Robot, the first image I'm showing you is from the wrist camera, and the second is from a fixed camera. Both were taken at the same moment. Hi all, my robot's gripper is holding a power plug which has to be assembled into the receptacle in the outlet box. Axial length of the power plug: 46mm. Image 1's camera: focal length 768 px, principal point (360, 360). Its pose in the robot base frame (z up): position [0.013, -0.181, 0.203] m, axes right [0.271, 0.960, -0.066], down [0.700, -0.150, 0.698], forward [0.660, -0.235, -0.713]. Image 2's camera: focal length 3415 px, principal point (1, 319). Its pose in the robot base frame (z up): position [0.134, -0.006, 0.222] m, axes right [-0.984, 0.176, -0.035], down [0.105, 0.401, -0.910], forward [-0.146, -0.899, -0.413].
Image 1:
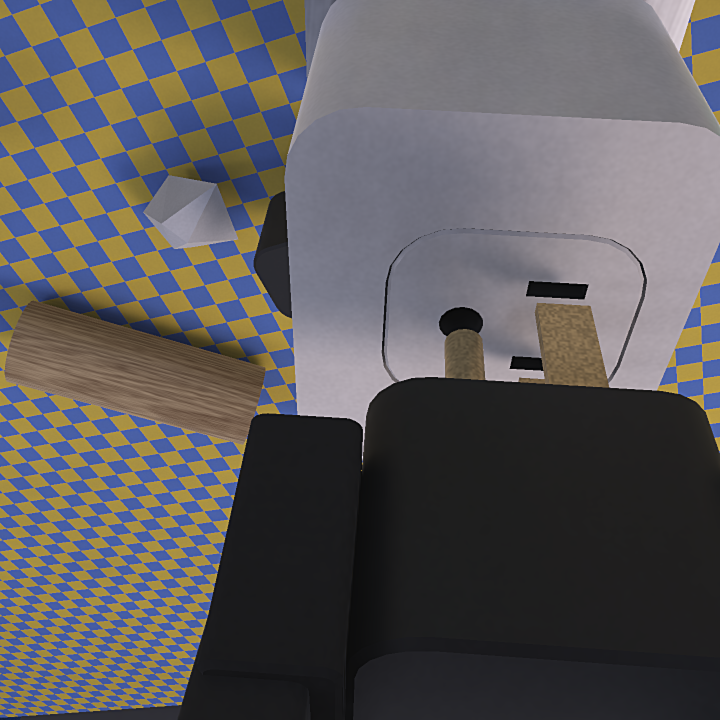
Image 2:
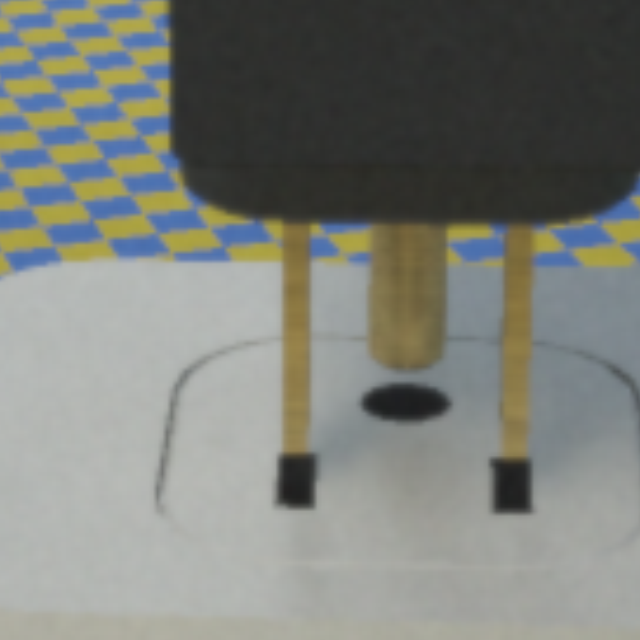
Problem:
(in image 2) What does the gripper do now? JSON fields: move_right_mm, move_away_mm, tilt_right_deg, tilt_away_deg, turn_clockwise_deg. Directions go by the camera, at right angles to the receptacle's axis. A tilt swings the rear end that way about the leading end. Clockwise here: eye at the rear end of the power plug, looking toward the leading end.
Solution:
{"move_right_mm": 0.0, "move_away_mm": 0.2, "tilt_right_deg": 0, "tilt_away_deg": 0, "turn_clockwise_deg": 0}
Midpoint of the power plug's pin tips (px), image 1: (510, 343)
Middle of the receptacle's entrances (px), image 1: (506, 326)
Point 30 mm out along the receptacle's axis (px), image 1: (528, 525)
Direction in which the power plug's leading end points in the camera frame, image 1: [0.07, -0.70, 0.71]
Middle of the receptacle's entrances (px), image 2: (404, 444)
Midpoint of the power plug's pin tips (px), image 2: (405, 399)
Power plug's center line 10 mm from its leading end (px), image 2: (407, 248)
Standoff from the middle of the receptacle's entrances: 3.1 mm
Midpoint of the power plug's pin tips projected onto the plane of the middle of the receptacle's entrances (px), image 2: (404, 446)
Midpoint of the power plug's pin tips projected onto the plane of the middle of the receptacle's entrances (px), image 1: (508, 326)
